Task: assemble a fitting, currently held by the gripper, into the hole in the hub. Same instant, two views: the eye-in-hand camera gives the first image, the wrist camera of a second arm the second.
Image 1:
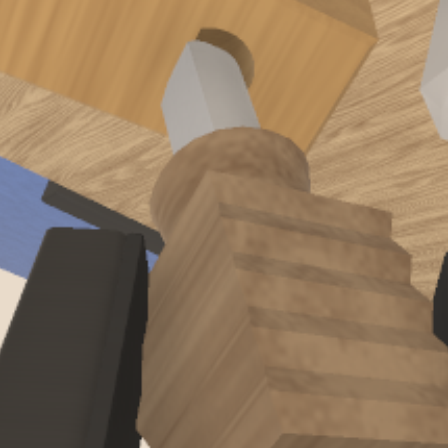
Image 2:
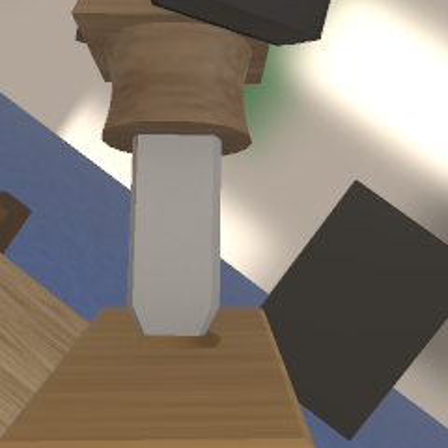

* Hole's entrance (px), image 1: (210, 68)
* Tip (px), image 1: (193, 66)
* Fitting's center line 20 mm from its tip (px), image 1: (231, 197)
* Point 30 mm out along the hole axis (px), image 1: (207, 255)
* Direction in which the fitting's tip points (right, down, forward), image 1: [-0.26, -0.75, 0.61]
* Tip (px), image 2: (173, 334)
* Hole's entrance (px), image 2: (174, 339)
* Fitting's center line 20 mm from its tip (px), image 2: (177, 137)
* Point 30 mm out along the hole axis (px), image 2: (173, 40)
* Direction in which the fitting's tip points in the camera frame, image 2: [-0.01, 0.99, -0.16]
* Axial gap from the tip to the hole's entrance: 1.1 mm
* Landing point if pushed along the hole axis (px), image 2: (173, 345)
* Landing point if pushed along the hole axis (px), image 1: (193, 61)
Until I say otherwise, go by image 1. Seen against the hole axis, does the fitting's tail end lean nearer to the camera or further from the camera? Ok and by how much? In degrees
5.5° further
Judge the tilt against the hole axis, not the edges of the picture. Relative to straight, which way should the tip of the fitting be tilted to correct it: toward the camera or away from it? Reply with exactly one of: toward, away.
away
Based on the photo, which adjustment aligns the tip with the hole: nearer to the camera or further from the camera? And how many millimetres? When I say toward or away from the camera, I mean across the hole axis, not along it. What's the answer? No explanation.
0.8 mm further
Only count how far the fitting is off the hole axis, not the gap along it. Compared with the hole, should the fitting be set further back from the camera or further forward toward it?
Further back
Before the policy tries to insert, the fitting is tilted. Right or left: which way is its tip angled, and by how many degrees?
Left, 11.4 degrees
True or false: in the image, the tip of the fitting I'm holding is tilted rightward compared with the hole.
False
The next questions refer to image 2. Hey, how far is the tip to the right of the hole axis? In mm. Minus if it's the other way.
-0.2
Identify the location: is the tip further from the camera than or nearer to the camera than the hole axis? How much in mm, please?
1.9 mm nearer
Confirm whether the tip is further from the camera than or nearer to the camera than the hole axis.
Nearer
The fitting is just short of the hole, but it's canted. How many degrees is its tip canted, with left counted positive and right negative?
+1.5°
